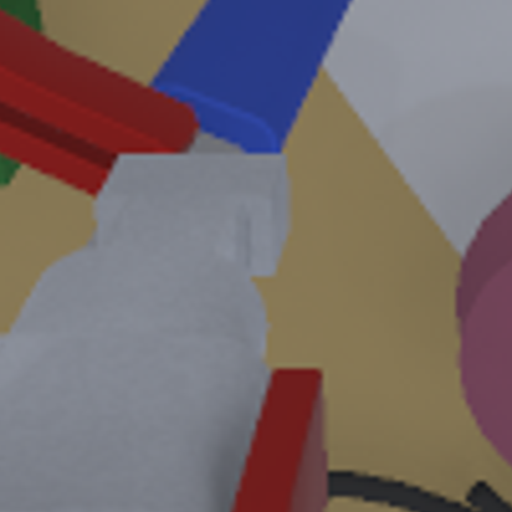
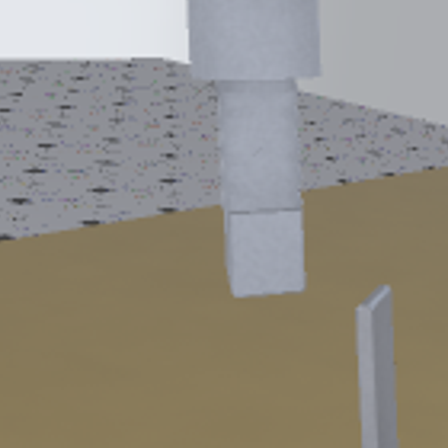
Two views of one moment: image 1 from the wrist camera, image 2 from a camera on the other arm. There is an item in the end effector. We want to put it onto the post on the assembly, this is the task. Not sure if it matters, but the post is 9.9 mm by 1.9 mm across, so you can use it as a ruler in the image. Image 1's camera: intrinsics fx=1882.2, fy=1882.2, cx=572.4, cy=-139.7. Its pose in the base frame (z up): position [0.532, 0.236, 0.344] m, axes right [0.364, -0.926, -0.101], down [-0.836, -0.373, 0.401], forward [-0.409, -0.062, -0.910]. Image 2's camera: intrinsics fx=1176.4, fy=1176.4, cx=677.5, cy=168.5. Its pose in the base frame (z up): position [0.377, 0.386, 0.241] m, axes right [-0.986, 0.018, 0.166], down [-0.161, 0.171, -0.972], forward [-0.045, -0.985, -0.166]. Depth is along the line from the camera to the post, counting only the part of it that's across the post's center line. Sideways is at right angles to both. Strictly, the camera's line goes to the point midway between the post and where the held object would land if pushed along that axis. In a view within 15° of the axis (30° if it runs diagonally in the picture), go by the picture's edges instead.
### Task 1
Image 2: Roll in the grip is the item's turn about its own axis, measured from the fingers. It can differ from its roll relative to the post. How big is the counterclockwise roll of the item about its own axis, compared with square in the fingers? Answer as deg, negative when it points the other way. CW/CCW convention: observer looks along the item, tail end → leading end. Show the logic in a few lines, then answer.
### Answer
Across its leading end, its midline runs from (229, 284) to (299, 278)
Square in the fingers, that would run from (229, 284) to (299, 278)
So it's rolled about 0°
So: 0
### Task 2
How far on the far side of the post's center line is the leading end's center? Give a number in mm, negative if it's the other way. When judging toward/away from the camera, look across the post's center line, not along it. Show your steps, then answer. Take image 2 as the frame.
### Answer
Image 2: leading end at (264, 281), post at (373, 295)
Image 1: leading end at (205, 189), post at (114, 294)
Let g be the gap along the axis, d the offset away from image 2's camera, and s the offset to the right in image 2
s ≈ -12.5 mm
In image 2 it looks 2.6 mm out along the axis: 0.96 g + 0.27 d + 0.01 s = 2.6
In image 1 it looks 2.6 mm across the axis (right is positive): 0.91 d + 0.42 s = 2.6
Solving: g = 0.4 mm, d = 8.6 mm
So: 8.6
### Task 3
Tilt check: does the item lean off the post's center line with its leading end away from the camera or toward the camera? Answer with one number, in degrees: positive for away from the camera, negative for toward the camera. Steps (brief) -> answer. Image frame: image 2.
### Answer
If it were straight, the item would be seen about 76° from end-on
It's seen about 78° from end-on
Its tail end leans 78 - 76 = 2° away from the camera, so its leading end points toward the camera
So: -2
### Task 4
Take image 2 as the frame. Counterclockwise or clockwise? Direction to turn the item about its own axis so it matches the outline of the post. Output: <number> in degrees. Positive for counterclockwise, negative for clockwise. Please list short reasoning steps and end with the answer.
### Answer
Across its leading end, its midline runs from (229, 284) to (299, 278)
Matched to the post, that would run from (231, 281) to (297, 281)
So it's rolled about 23° counterclockwise
So: -23
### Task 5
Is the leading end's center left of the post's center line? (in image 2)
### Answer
Yes
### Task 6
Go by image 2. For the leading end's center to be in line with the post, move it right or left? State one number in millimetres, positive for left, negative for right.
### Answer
-12.5
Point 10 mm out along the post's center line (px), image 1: (85, 346)
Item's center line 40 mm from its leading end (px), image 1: (105, 423)
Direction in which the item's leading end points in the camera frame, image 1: [0.00, -0.28, 0.96]
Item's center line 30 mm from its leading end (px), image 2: (254, 35)
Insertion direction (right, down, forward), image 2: [0.00, 0.99, 0.17]
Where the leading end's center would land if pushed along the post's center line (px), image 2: (264, 285)
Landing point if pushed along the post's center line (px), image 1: (207, 187)
